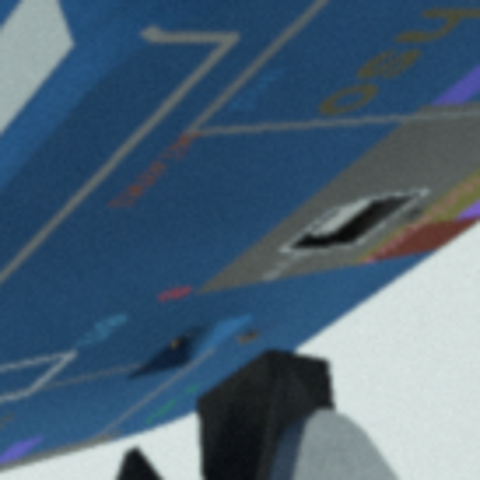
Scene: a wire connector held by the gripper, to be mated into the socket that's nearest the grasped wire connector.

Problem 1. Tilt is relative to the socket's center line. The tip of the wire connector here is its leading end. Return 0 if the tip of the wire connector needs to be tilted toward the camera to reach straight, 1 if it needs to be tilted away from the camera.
0
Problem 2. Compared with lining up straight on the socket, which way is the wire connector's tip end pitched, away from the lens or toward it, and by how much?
Away from the lens, 13°
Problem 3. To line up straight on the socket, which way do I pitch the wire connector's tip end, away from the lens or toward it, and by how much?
Toward the lens, 13°
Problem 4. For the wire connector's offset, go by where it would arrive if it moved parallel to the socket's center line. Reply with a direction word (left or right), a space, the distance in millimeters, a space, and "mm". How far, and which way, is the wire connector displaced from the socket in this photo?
right 5 mm
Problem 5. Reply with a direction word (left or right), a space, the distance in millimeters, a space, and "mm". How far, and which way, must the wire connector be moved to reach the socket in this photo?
left 5 mm
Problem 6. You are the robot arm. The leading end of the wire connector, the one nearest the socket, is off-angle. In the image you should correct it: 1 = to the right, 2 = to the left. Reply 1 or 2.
2
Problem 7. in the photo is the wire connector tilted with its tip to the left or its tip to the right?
right
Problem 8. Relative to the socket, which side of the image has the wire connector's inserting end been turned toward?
Right
